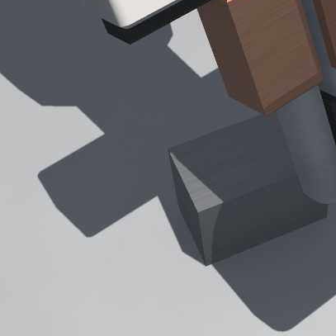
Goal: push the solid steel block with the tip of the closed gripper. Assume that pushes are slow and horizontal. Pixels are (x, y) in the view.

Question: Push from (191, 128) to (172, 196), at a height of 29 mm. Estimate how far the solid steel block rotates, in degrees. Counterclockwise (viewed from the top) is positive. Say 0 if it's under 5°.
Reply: 30
